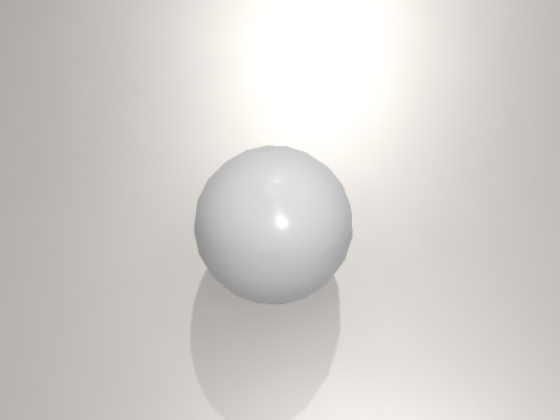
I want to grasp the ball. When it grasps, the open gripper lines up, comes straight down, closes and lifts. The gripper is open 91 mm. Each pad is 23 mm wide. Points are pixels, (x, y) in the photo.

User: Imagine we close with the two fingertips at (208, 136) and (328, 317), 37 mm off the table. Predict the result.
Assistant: It's held firmly, and lifts cleanly.
